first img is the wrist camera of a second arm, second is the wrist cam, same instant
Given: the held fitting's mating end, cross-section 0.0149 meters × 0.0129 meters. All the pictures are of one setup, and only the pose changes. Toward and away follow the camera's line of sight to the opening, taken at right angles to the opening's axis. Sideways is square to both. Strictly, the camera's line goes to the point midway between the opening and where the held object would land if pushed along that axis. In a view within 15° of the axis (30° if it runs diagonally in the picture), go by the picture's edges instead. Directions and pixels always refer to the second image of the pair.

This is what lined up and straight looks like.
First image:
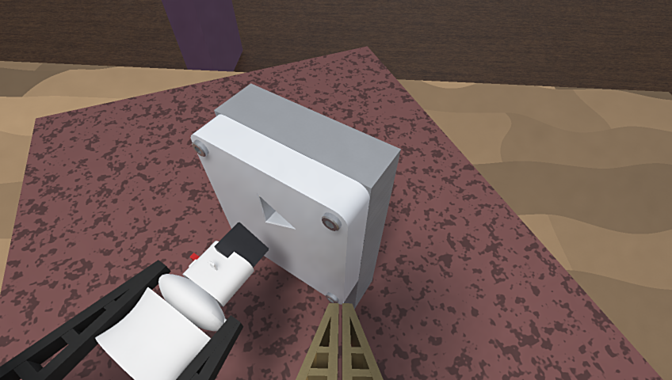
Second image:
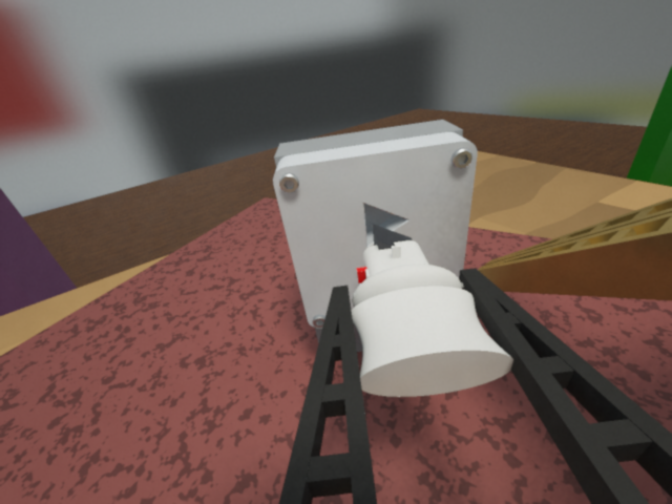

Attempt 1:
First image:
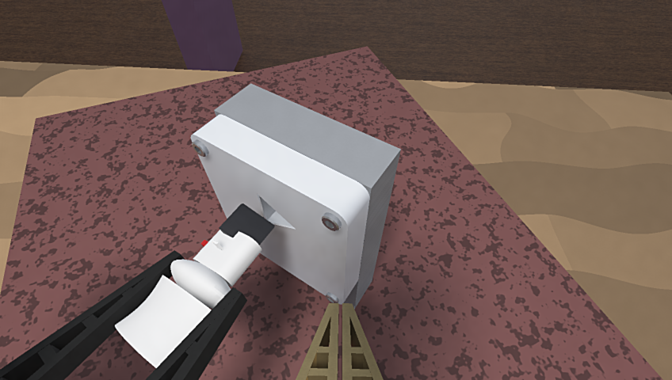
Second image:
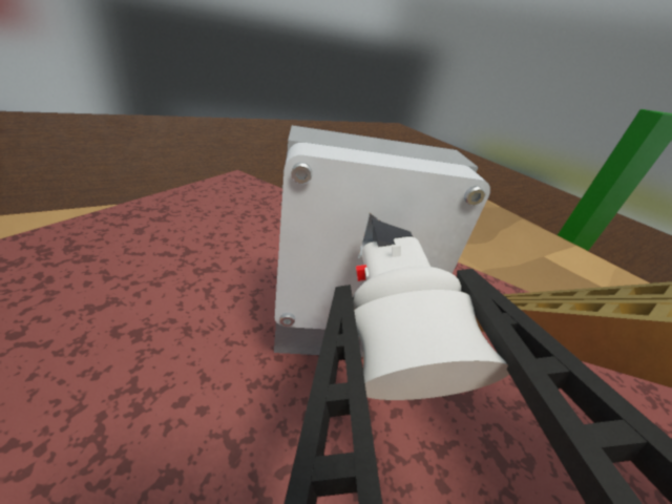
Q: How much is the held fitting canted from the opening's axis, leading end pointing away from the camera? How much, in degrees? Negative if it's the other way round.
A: -3.2

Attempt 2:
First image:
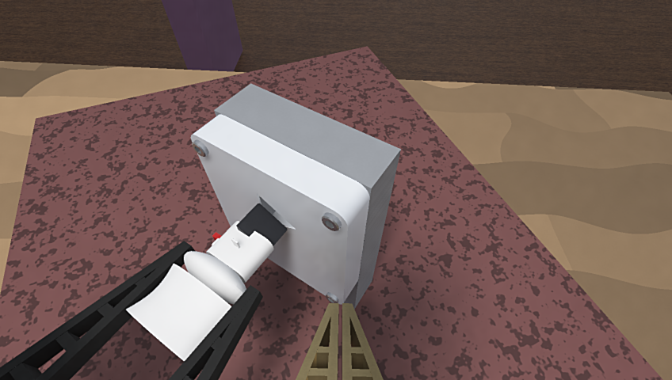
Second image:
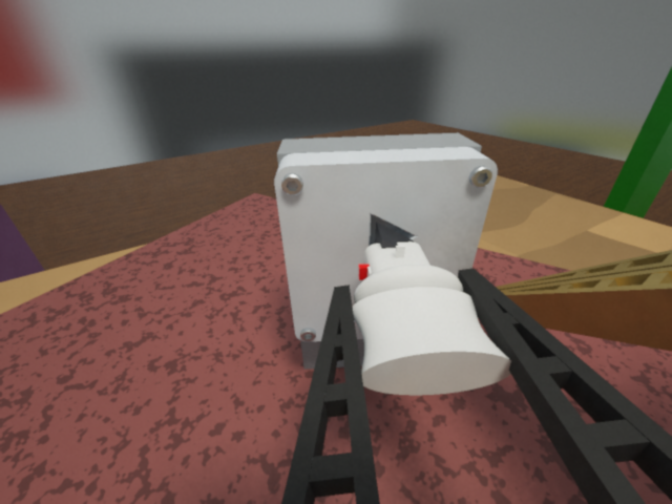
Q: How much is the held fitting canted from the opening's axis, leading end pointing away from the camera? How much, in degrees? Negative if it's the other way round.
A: 0.0
